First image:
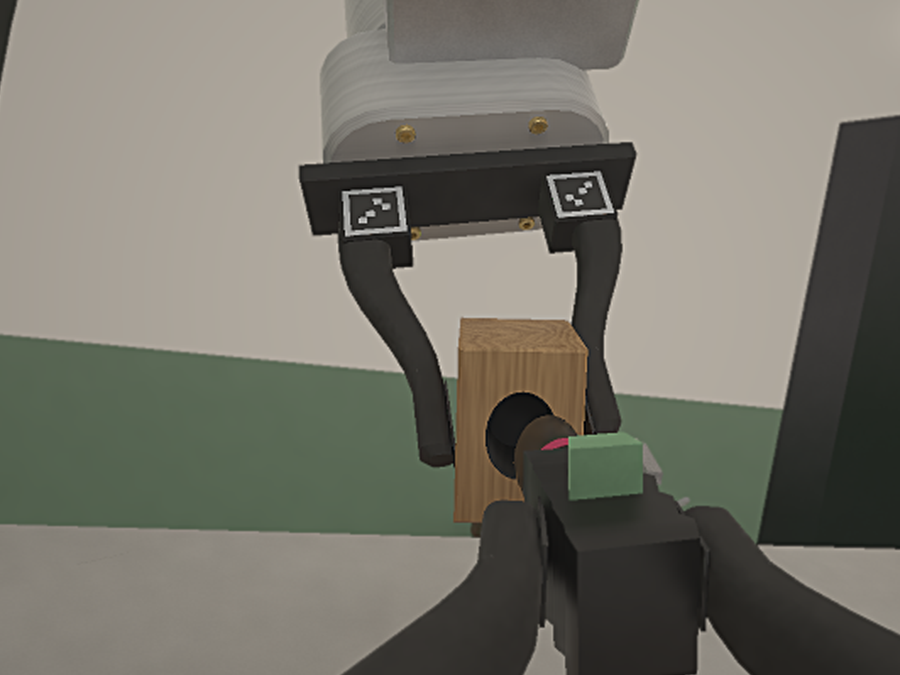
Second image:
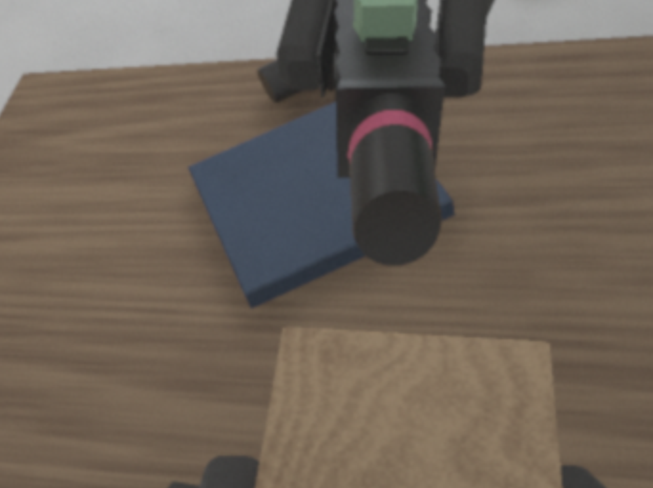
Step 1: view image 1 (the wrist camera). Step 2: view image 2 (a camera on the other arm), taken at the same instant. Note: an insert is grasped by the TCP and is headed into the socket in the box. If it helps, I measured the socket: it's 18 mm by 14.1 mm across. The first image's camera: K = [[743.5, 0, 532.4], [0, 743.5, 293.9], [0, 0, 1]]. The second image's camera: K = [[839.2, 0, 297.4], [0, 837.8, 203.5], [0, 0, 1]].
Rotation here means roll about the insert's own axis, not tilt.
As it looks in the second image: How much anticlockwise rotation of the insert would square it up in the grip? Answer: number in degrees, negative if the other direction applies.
+3
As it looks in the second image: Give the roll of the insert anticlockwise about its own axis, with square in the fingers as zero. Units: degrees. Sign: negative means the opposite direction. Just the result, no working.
-3
